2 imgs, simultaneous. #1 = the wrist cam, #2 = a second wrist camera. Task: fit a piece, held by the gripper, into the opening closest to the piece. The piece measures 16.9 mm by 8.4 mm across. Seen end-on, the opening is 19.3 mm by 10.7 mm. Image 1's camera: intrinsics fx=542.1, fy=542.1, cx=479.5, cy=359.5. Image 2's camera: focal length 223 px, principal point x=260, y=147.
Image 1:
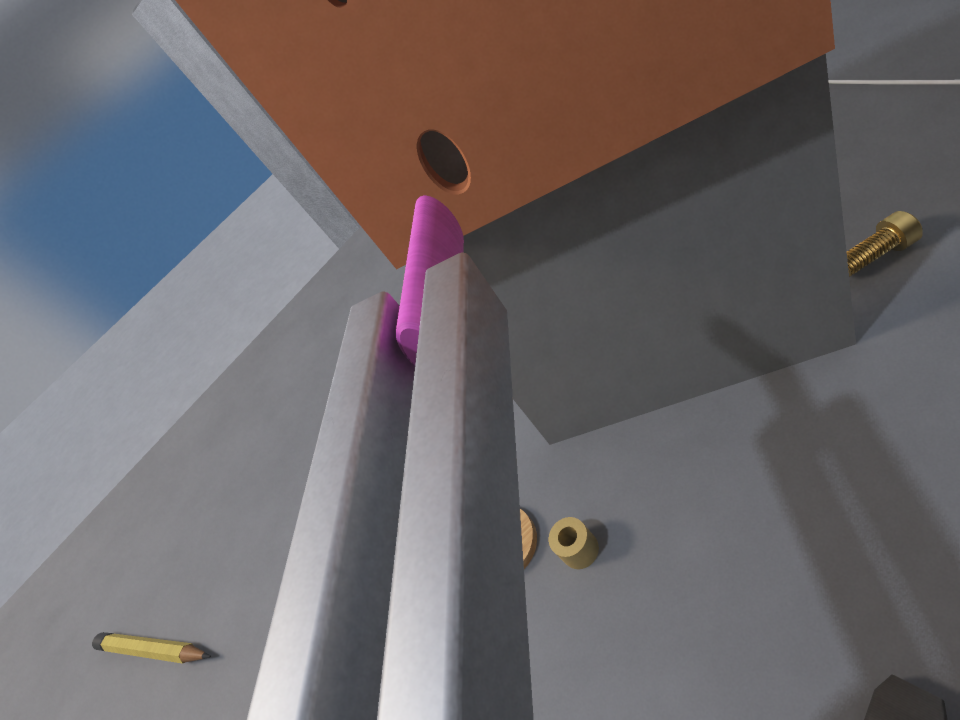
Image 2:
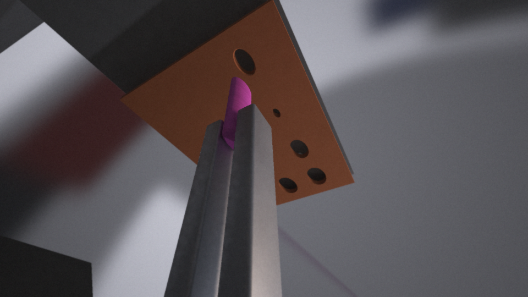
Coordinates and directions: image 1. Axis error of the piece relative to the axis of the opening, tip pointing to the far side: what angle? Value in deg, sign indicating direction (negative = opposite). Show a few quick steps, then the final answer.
If it were straight, the piece would be seen about 31° from end-on
It's seen about 31° from end-on
Its rear end leans 31 - 31 = 0°
So: 0
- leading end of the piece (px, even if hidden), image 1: x=440, y=223
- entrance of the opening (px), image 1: x=444, y=163
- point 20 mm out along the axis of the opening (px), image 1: x=441, y=198
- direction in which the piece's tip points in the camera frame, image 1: [-0.01, -0.71, 0.71]
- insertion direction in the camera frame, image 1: [-0.01, -0.71, 0.71]
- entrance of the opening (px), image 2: x=244, y=62
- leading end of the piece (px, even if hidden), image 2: x=241, y=88
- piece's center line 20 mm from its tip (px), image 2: x=239, y=108
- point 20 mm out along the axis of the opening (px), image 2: x=243, y=77
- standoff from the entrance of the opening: 32.7 mm
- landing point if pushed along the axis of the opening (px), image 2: x=244, y=63
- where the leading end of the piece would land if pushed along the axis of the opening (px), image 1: x=445, y=161
